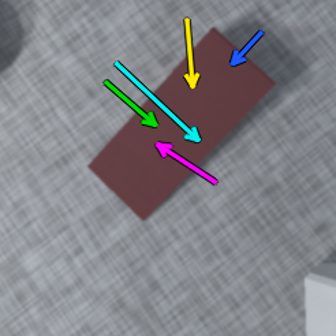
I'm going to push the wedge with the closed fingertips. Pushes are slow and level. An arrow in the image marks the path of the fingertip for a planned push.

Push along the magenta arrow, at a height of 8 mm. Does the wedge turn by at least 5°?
Yes

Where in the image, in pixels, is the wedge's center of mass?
(194, 107)
